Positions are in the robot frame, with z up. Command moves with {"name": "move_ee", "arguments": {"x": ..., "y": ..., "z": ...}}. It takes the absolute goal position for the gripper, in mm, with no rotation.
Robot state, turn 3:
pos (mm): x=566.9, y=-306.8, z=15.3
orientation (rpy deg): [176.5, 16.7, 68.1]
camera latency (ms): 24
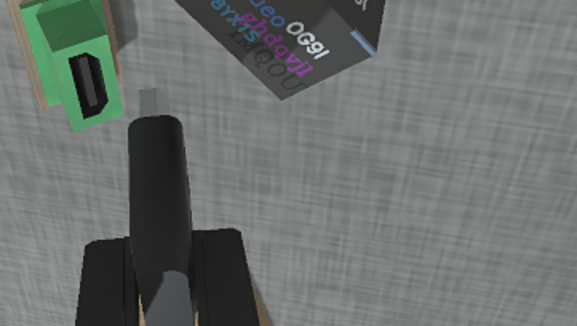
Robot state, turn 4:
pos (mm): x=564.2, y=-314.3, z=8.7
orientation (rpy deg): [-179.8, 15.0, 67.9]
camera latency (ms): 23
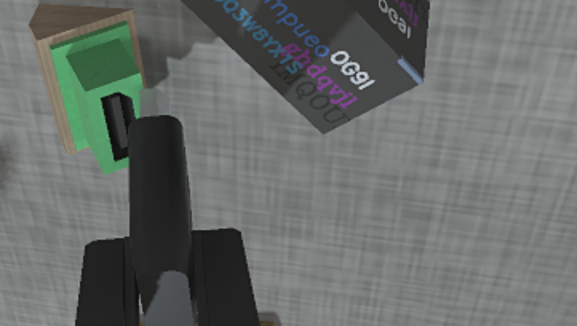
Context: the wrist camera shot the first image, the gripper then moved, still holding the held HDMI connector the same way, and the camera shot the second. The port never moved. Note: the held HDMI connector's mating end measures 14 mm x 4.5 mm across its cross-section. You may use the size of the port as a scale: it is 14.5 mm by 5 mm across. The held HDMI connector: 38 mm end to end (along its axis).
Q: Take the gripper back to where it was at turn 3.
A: {"name": "move_ee", "arguments": {"x": 566.9, "y": -306.8, "z": 15.3}}
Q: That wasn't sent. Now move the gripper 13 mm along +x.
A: {"name": "move_ee", "arguments": {"x": 577.2, "y": -314.3, "z": 8.7}}
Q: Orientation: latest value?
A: [-179.8, 15.0, 67.9]
